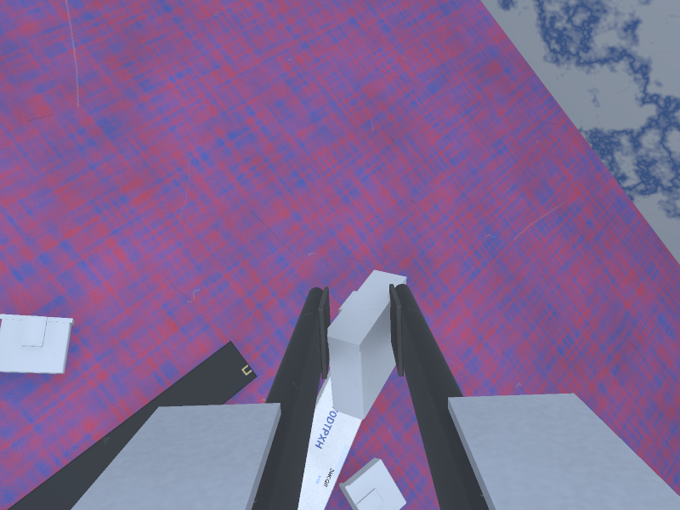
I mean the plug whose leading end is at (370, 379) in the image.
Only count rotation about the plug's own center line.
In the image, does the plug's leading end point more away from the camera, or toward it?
Away
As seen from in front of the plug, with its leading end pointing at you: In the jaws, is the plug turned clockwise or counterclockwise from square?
Counterclockwise
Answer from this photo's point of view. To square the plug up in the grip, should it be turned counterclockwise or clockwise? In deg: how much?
Counterclockwise, 26 deg
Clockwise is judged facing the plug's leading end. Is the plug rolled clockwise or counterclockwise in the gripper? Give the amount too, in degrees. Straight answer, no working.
Counterclockwise, 26 deg
